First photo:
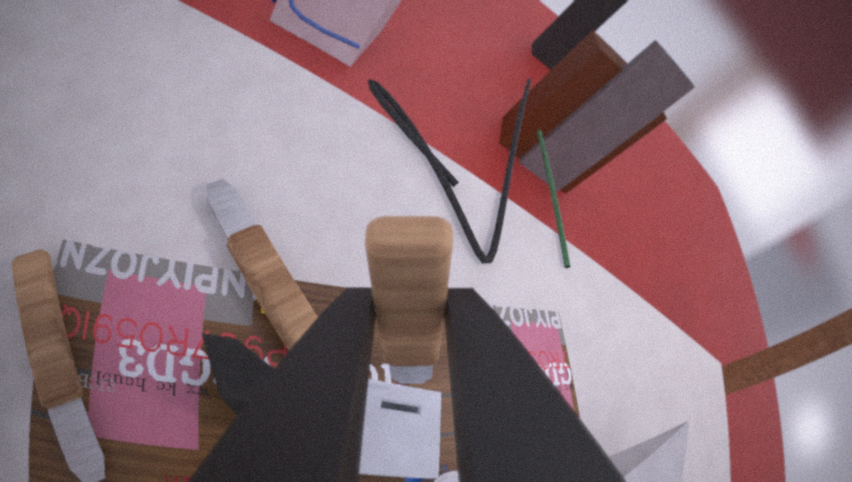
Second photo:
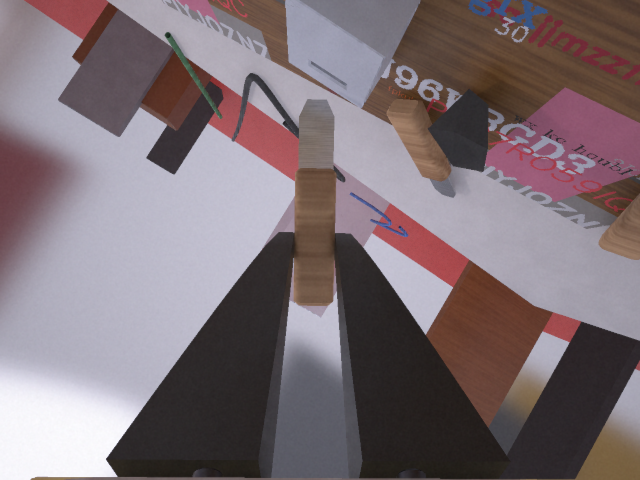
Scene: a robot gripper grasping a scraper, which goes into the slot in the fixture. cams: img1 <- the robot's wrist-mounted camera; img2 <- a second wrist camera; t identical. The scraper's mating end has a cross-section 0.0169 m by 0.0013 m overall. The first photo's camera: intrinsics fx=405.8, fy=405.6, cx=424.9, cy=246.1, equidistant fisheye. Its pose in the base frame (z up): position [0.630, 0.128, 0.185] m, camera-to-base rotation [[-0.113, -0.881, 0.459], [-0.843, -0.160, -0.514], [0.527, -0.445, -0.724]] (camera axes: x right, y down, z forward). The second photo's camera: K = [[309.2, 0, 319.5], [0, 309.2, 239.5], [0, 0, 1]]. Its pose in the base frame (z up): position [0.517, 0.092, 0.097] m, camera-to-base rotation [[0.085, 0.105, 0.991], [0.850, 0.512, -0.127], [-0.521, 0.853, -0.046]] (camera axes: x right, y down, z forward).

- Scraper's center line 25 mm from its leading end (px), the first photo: [411, 360]

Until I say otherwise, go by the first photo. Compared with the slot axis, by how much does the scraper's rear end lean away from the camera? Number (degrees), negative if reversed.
-26

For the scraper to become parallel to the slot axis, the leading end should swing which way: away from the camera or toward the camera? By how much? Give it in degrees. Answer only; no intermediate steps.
26 degrees toward
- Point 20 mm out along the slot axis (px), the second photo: [304, 112]
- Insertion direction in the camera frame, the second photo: [0.52, -0.85, 0.05]
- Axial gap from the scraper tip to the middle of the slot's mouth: 7.8 mm
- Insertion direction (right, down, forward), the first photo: [-0.53, 0.45, 0.72]
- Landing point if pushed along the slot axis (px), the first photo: [402, 385]
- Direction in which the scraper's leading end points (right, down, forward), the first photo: [-0.02, 0.63, 0.78]
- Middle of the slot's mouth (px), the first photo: [401, 407]
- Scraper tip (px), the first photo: [411, 382]
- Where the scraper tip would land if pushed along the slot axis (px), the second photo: [325, 86]
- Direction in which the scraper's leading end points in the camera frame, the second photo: [0.02, -1.00, -0.09]

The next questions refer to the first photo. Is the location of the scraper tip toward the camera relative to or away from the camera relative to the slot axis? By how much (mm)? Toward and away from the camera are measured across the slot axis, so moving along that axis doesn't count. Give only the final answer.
4.1 mm away
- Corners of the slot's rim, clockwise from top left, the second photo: [310, 61], [346, 84], [345, 88], [309, 65]

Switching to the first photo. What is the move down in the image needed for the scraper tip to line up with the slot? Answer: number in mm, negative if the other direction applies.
9.0

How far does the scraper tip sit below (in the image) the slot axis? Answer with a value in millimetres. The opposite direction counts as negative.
-9.0
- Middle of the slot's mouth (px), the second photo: [327, 75]
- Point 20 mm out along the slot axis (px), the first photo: [425, 400]

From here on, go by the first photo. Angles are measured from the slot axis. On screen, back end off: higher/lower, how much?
Higher, 17°

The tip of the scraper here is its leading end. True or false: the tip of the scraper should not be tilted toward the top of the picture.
False

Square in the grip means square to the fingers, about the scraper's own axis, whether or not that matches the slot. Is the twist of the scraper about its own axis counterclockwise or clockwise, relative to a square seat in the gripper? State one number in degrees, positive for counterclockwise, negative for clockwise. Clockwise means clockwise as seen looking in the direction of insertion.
1
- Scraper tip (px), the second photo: [317, 99]

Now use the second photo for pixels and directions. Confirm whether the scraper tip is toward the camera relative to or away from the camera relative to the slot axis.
Away

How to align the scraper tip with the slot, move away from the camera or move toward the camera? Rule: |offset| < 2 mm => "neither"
Toward
